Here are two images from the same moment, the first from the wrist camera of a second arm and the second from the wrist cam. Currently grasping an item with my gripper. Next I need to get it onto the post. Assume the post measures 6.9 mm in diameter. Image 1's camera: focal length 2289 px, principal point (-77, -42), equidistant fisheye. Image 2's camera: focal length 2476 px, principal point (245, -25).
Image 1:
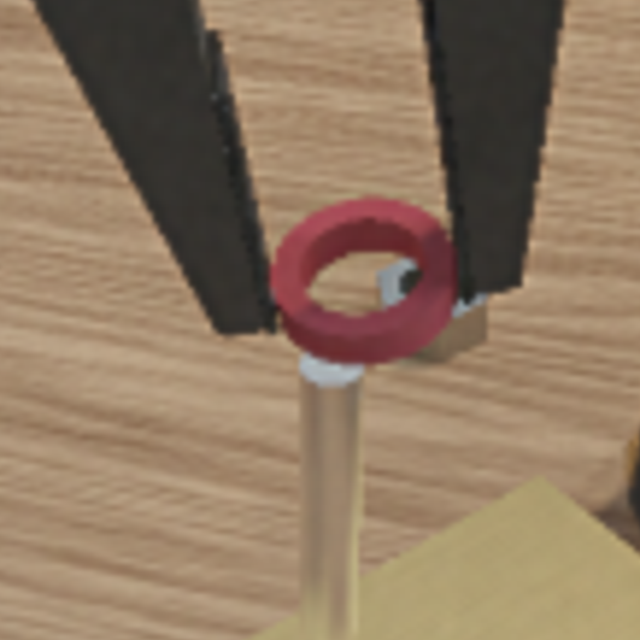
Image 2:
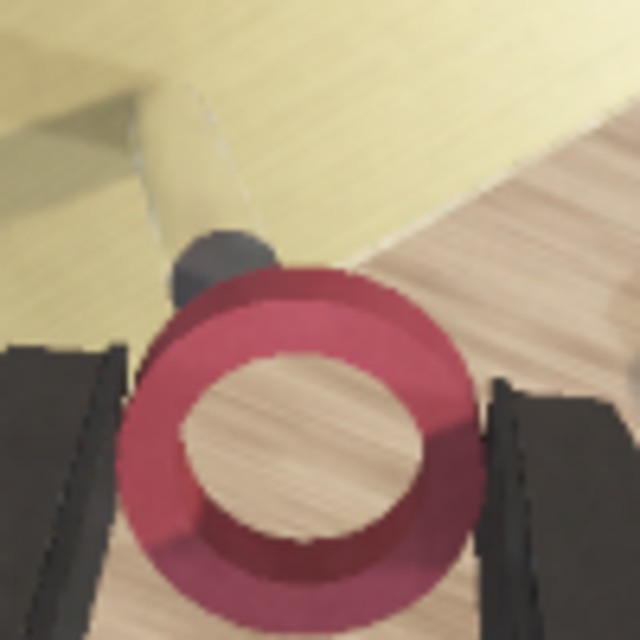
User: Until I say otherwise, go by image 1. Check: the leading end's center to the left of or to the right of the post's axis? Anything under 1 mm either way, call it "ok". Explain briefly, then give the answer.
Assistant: Leading end at (367, 297), post at (331, 365)
Gap along the axis ≈ 13.0 mm
Pushed straight on, it lands at (366, 390)
Its miss has a component of 35.1 px to the right
Scale that way ≈ 9.12 px/mm
Offset = 35.1 / 9.12 = 3.8 mm
Final answer: Right

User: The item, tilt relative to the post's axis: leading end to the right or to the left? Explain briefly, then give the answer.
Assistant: Leading end at (367, 297)
10 mm back along its center line: (356, 233)
If it were straight, that would be at (368, 221)
The difference has a component of 12.1 px to the left
At about 9.73 px/mm, that's 12.1 / 9.73 = 1.2 mm
Its rear end leans asin(1.2 / 10) = 7° that way, so its leading end points to the right
Final answer: Right

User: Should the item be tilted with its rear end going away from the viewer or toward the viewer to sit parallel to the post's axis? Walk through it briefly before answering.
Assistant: If it were straight, the item would be seen about 51° from end-on
It's seen about 42° from end-on
Its rear end leans 51 - 42 = 9° toward the viewer, so its leading end points away from the viewer
Final answer: Away

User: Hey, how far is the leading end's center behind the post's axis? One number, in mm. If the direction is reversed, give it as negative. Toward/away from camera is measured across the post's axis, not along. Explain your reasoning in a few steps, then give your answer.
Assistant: Image 1: leading end at (367, 297), post at (331, 365)
Image 2: leading end at (303, 429), post at (227, 286)
Let g be the gap along the axis, d the offset away from image 1's camera, and s the offset to the right in image 1
s ≈ 3.8 mm
In image 1 it looks 7.1 mm out along the axis: 0.76 g + 0.65 d - 0.01 s = 7.1
In image 2 it looks 8.7 mm out along the axis: 0.25 g - 0.85 d + 0.46 s = 8.7
Solving: g = 13.1 mm, d = -4.3 mm
Final answer: -4.3
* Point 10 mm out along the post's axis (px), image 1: (331, 294)
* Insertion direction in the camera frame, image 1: [0.10, 0.86, 0.49]
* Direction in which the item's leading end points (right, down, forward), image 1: [0.25, 0.76, 0.60]
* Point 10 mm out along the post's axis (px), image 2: (242, 329)
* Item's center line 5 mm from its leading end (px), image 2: (300, 470)
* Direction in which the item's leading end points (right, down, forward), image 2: [0.06, -0.26, 0.96]
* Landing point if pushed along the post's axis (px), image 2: (279, 365)

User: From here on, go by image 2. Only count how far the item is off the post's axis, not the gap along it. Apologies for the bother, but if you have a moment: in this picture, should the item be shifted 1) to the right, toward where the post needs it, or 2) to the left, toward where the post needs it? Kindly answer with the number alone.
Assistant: 2

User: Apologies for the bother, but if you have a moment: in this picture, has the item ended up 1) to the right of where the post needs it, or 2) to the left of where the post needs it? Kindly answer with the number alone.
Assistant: 1
